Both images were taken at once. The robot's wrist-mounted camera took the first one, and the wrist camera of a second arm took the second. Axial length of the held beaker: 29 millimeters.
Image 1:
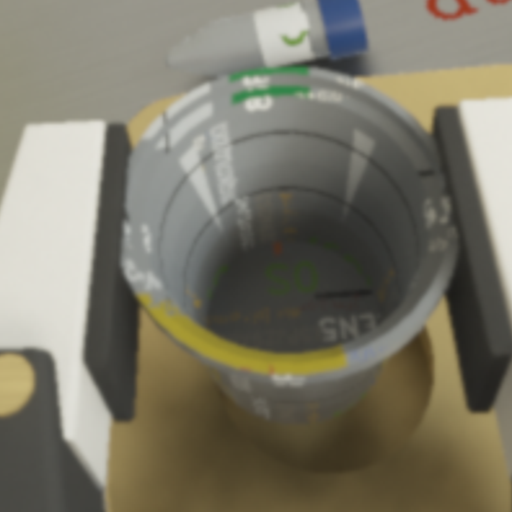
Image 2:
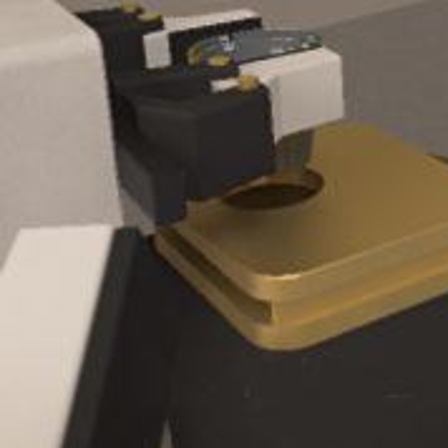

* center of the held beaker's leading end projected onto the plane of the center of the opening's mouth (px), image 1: [293, 343]
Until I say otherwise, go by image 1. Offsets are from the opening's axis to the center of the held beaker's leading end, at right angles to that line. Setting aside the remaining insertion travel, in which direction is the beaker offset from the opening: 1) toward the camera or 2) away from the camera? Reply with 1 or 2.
2
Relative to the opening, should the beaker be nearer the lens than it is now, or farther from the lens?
Nearer
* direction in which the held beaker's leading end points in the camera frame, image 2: [0.04, 0.95, 0.30]
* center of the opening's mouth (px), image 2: [269, 185]
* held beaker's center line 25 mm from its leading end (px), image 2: [258, 62]
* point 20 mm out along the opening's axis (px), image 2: [263, 109]
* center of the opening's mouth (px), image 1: [321, 352]
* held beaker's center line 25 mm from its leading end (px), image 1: [284, 219]
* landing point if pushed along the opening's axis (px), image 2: [268, 180]
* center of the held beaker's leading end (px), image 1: [292, 324]
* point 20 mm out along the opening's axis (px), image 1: [320, 279]
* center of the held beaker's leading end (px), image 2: [266, 158]
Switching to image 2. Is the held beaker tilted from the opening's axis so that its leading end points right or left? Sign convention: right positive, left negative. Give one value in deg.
0
